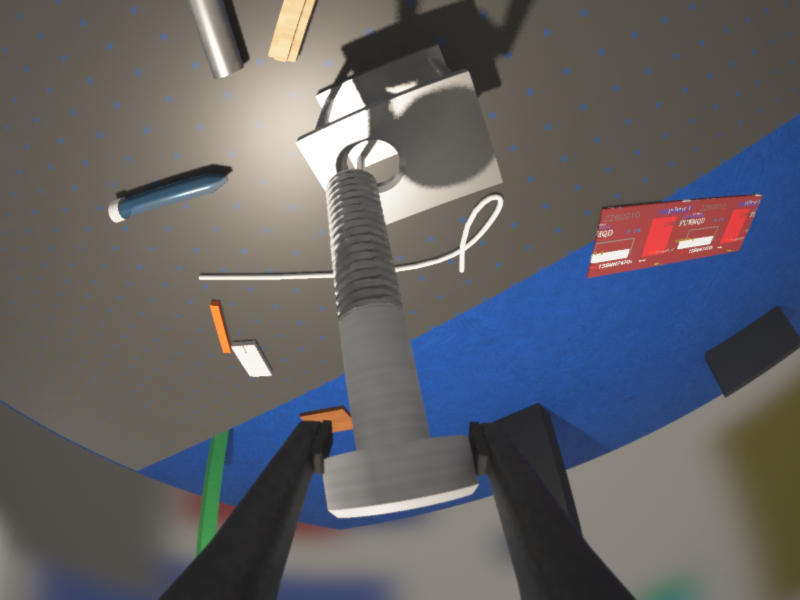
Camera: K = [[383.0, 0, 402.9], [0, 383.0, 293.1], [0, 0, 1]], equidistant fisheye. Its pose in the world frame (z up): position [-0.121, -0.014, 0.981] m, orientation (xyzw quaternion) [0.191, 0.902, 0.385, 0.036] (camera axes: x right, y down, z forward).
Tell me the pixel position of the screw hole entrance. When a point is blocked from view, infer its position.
(373, 166)
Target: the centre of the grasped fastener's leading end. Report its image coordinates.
(351, 187)
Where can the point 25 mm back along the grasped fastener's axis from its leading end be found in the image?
(359, 238)
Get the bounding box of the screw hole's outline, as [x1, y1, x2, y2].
[346, 142, 400, 189]
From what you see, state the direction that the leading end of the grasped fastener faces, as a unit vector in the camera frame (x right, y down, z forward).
[-0.18, -0.85, 0.49]
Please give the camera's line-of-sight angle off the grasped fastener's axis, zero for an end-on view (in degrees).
44
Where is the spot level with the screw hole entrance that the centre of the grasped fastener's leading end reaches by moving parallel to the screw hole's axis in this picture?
(352, 174)
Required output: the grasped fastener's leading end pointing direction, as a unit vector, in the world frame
[0.00, -0.27, -0.96]
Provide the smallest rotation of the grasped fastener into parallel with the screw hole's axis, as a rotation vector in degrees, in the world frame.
[16, 0, 0]
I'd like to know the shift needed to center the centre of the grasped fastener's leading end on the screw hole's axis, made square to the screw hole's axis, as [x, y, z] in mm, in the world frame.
[-8.9, 0.6, 0.0]
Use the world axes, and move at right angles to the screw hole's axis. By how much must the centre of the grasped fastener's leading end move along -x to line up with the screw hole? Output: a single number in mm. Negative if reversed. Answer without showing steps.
8.9
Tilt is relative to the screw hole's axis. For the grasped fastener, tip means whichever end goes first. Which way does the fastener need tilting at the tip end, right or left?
Right
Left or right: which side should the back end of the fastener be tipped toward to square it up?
Left
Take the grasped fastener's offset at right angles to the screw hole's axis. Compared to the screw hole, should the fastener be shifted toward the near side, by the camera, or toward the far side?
Toward the near side, 3.3 mm.
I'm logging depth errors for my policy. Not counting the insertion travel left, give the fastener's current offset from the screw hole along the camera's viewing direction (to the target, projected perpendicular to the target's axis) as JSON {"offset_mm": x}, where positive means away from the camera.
{"offset_mm": 3.3}
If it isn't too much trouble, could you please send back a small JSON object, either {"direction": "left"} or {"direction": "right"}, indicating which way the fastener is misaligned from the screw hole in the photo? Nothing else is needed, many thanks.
{"direction": "left"}
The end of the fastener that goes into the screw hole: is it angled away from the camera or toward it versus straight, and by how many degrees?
Toward the camera, 14°
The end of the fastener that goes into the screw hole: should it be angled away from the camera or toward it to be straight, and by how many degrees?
Away from the camera, 14°
